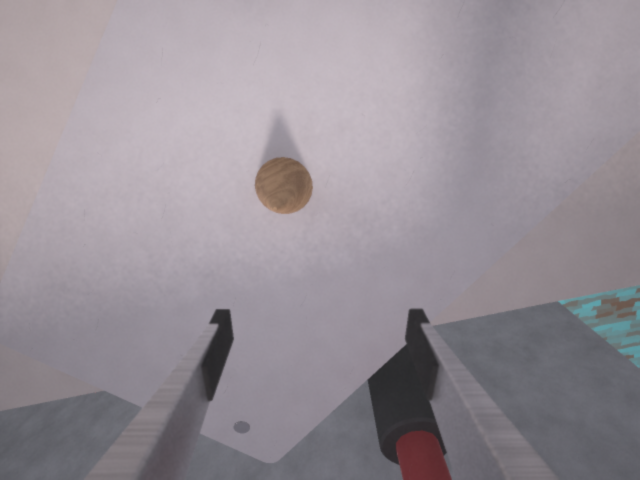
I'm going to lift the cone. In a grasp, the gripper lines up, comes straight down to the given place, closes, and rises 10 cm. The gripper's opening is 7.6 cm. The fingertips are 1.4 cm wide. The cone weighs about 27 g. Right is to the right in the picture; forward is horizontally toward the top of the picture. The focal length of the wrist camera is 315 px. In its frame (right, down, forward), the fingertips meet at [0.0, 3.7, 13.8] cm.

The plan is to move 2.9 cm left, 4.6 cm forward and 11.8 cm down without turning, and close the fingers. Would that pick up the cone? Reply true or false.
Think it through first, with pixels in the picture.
Open fingertips: [225, 166] and [331, 167]
Their height above the table: 4.2 cm
Way in: clear.
Between the pads: nothing. They close 0.8 cm to the side of it.
Answer: false
